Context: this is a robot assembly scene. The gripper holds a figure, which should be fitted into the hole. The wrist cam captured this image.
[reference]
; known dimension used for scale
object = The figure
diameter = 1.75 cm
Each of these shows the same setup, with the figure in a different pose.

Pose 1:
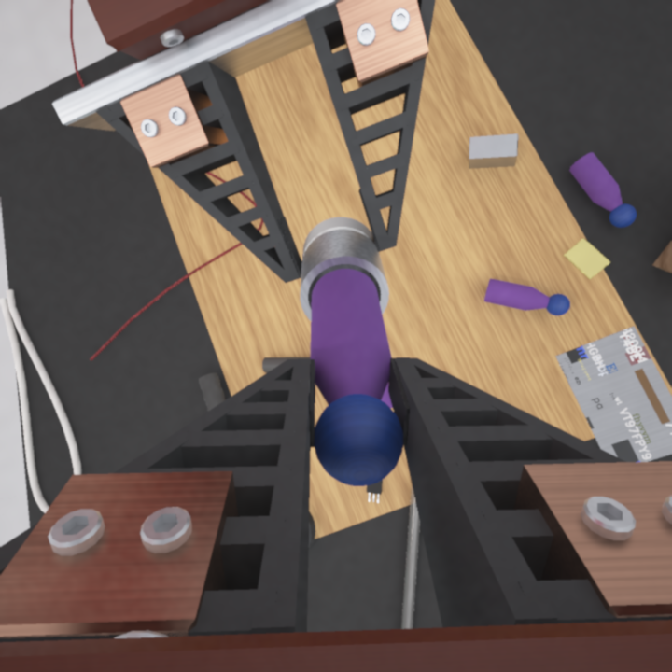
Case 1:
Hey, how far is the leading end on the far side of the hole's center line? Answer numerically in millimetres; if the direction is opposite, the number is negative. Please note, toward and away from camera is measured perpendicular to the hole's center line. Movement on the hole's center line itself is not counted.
0.0
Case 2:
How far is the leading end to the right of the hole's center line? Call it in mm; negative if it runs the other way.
0.0
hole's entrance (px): (344, 297)
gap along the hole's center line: 0.1 mm

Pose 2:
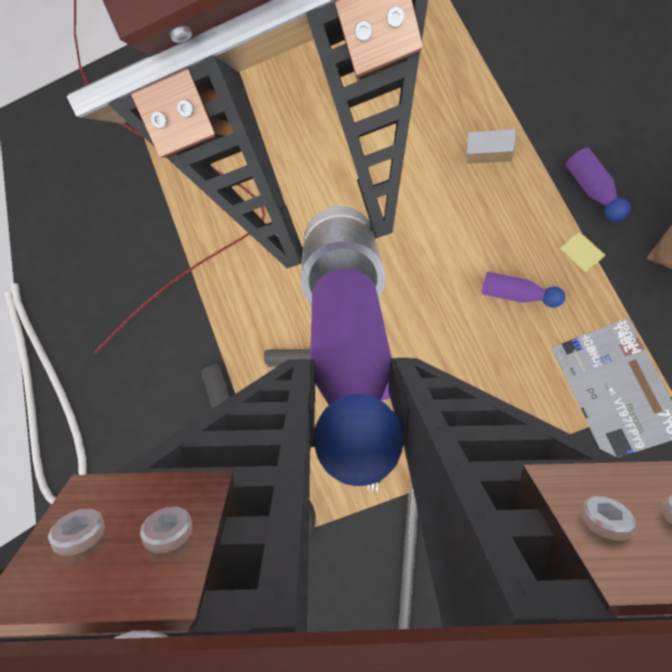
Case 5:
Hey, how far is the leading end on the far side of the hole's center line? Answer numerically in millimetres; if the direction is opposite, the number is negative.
+0.4
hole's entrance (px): (343, 280)
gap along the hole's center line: 8.6 mm

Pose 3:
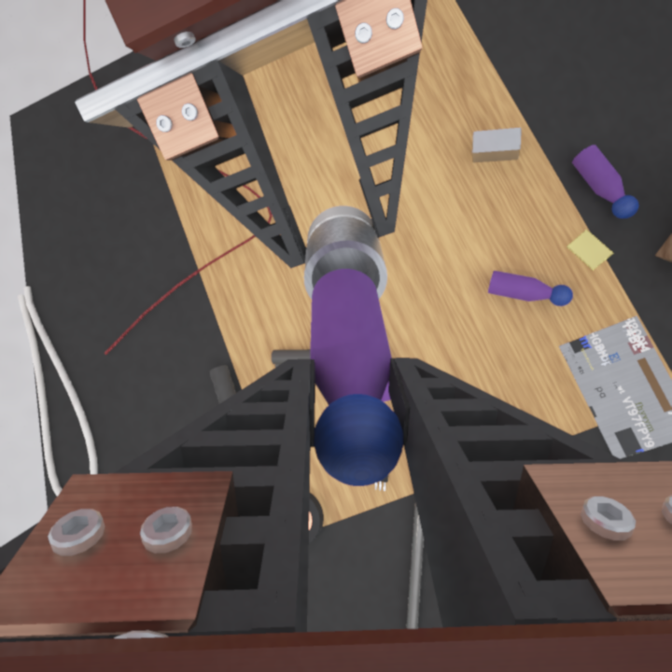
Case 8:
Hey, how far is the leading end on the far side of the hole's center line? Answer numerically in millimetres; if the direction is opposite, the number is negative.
-0.1
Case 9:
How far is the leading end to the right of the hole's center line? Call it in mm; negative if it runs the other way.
-0.7
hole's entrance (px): (345, 279)
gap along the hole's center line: 10.1 mm

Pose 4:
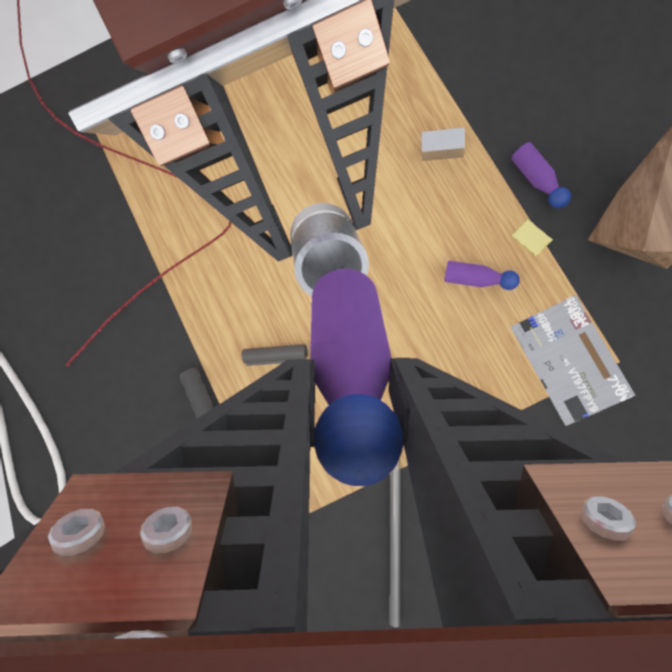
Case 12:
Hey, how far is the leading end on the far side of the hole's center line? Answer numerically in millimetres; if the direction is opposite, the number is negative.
-3.9
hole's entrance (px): (332, 268)
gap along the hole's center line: 25.6 mm

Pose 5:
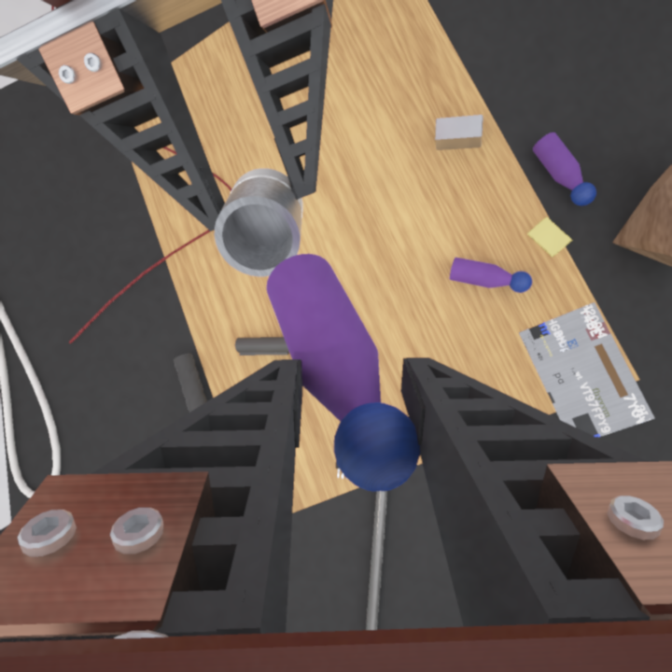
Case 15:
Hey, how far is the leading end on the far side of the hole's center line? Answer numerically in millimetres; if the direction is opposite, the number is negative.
+1.5
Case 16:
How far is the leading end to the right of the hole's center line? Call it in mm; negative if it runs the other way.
+12.8
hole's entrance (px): (257, 238)
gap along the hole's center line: 17.4 mm

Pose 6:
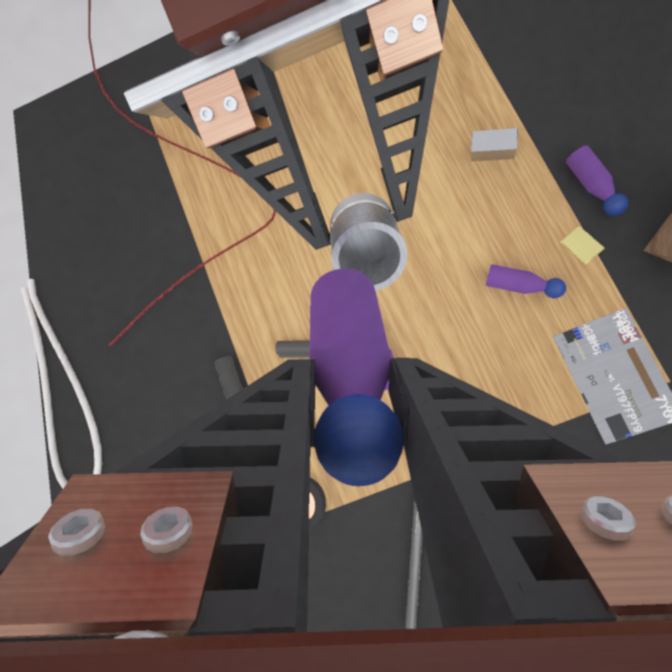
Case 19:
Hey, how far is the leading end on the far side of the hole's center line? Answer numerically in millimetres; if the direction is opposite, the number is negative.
-2.2
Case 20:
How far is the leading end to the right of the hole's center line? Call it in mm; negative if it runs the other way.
-9.2
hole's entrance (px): (369, 258)
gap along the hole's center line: 25.0 mm

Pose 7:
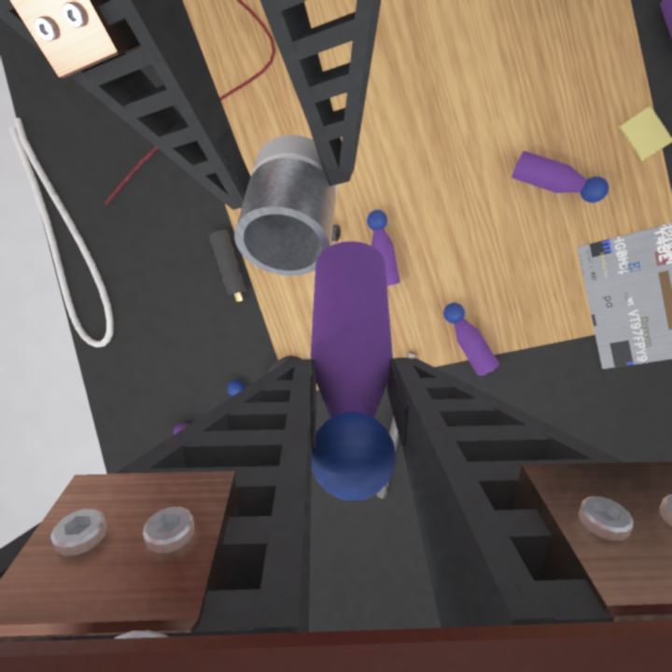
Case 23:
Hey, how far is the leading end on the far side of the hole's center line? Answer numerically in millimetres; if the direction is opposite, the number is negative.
+1.3
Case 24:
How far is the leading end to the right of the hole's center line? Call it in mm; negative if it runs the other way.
+17.5
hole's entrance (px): (282, 244)
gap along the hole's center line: 2.7 mm

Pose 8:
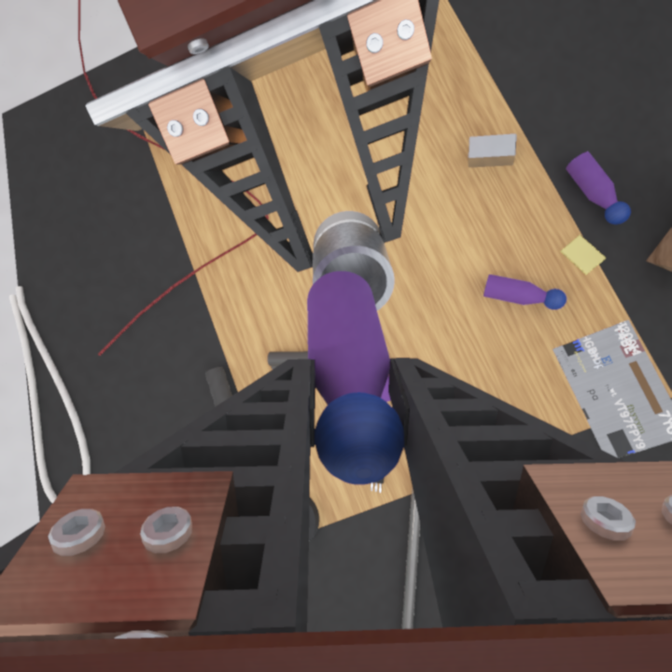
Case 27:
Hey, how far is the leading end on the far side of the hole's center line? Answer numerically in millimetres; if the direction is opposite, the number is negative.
-1.7
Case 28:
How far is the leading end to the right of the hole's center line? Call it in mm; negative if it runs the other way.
-4.2
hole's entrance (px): (353, 284)
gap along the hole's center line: 11.0 mm
